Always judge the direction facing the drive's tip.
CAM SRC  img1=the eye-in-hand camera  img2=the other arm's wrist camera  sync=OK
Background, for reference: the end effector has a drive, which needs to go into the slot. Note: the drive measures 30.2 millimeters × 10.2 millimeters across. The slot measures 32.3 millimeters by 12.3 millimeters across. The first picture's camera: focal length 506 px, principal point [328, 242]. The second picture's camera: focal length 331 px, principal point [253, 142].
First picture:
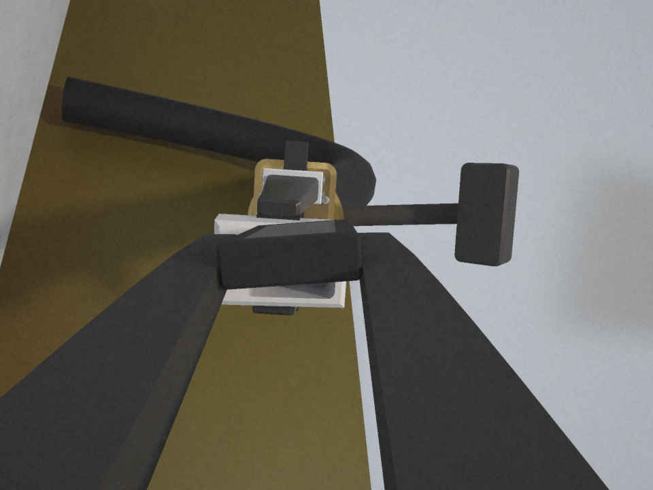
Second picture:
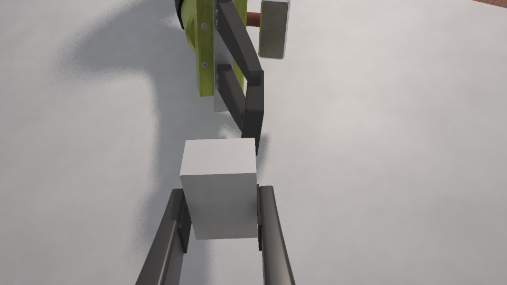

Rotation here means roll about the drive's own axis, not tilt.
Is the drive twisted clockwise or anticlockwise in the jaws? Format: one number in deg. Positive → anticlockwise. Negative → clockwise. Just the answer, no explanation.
-3

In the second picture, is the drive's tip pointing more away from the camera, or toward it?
Toward
